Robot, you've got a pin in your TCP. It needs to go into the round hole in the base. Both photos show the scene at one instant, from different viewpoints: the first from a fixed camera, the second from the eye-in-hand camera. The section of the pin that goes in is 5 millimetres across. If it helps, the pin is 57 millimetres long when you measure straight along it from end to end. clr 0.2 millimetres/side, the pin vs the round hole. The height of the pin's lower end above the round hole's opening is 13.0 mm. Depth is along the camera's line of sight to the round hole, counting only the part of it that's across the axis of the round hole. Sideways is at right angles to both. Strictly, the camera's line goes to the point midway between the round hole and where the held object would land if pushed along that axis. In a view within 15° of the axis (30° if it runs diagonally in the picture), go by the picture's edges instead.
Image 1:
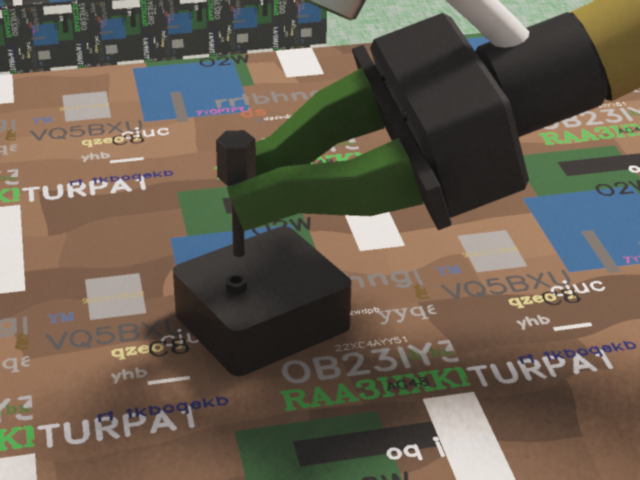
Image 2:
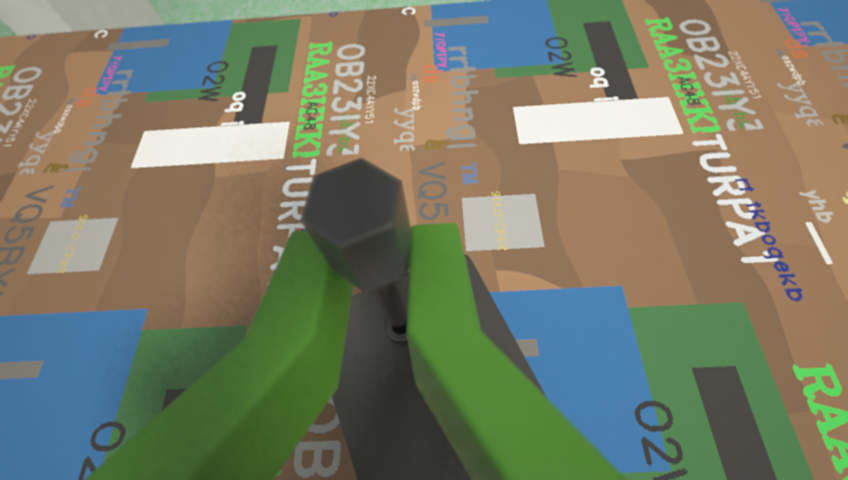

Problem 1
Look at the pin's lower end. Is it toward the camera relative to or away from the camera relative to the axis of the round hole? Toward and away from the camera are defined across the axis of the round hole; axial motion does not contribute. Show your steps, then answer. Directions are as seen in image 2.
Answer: Image 2: tip at (398, 317), round hole at (400, 325)
Image 1: tip at (238, 253), round hole at (236, 279)
Let g be the gap along the axis, d the offset away from image 2's camera, and s the offset to the right in image 2
s ≈ 0.2 mm
In image 2 it looks 2.3 mm out along the axis: 0.31 g + 0.95 d = 2.3
In image 1 it looks 11.1 mm out along the axis: 0.8 g - 0.29 d + 0.52 s = 11.1
Solving: g = 13.1 mm, d = -1.8 mm
Final answer: Toward
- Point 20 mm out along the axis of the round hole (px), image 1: (235, 241)
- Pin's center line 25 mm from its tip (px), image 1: (237, 204)
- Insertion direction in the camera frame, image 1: [-0.01, 0.82, 0.57]
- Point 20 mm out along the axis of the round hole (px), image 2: (391, 302)
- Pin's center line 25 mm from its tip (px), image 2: (384, 281)
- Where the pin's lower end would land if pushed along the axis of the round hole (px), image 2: (403, 330)
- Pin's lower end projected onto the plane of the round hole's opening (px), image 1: (239, 278)
